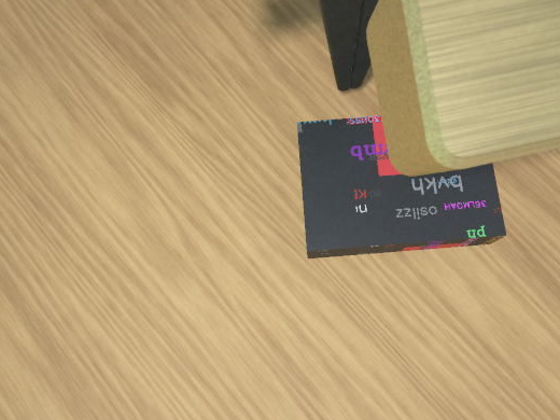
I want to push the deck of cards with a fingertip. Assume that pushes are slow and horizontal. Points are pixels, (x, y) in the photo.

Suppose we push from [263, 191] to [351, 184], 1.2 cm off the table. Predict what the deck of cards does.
It slides along with almost no turn.

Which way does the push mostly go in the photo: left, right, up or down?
right
